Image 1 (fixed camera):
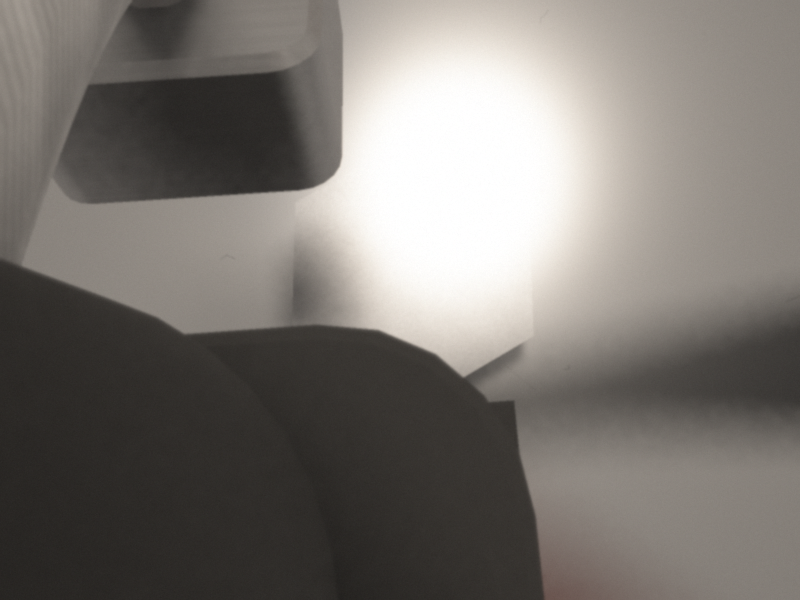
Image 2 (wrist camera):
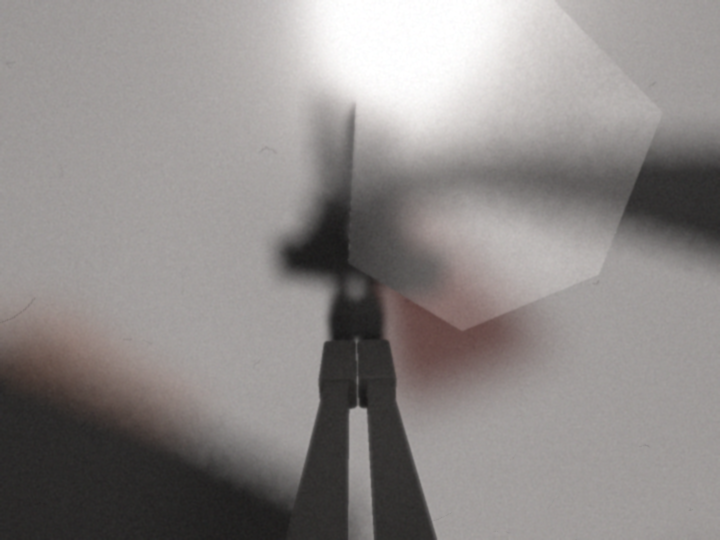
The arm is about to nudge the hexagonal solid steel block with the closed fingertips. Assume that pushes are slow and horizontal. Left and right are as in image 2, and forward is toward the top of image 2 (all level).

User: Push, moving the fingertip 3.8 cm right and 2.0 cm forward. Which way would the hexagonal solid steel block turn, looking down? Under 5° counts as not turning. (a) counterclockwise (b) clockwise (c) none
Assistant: a

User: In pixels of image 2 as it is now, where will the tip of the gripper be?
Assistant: (489, 296)
